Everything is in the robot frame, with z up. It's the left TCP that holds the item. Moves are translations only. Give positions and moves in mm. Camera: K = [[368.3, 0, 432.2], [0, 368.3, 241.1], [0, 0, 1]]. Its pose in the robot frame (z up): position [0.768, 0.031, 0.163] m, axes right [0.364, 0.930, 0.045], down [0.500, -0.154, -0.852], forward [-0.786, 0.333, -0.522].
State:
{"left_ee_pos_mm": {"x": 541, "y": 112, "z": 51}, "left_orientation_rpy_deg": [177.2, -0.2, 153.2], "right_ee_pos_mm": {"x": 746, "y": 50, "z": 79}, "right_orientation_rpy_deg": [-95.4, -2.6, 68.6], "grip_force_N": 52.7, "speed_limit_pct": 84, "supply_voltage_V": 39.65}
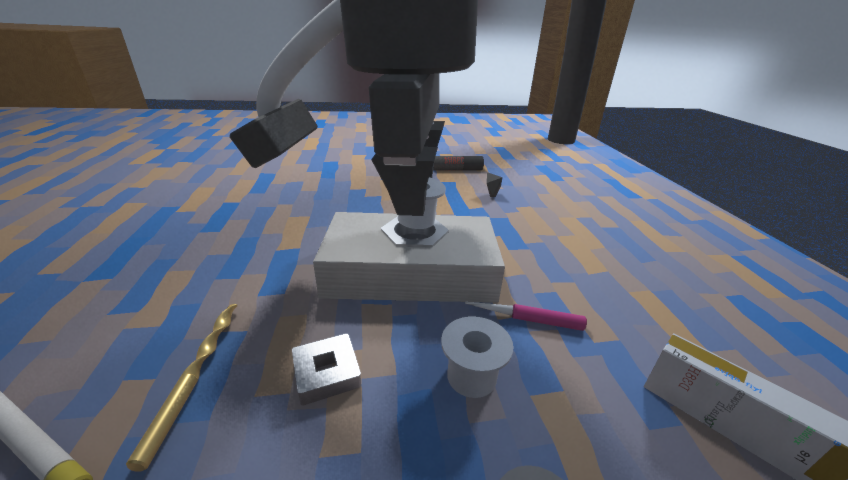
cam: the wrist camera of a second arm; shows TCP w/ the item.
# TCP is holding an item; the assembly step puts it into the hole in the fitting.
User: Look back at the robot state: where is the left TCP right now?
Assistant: {"x": 541, "y": 112, "z": 51}
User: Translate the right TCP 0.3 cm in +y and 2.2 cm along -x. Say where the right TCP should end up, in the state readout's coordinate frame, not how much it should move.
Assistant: {"x": 724, "y": 53, "z": 79}
